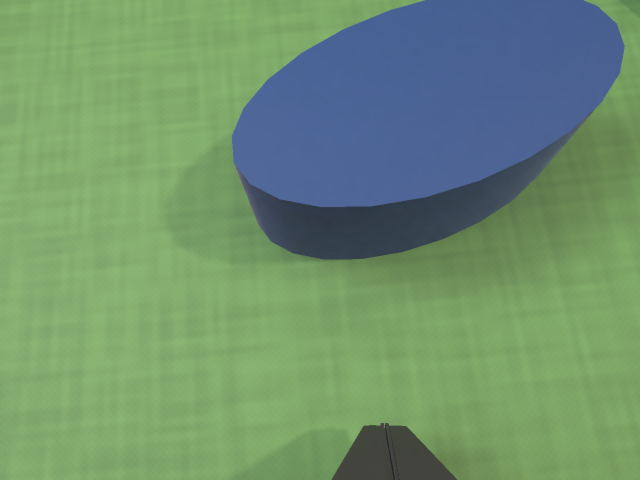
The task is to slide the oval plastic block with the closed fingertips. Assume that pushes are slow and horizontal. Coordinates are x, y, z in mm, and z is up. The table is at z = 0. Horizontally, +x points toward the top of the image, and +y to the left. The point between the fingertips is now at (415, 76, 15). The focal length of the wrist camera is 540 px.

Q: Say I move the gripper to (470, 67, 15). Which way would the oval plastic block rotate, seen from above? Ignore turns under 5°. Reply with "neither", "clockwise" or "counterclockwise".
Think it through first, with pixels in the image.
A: The push goes from (384, 436) to (414, 179).
In the image, it goes mostly up.
The center of mass is at (418, 134). Projected to the push's height, it's at (416, 139).
The push's line passes through the center of mass.
Pushing up, through the center of mass, slides it with almost no turn.
Answer: neither

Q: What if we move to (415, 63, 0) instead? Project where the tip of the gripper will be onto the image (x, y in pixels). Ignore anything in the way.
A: (433, 433)
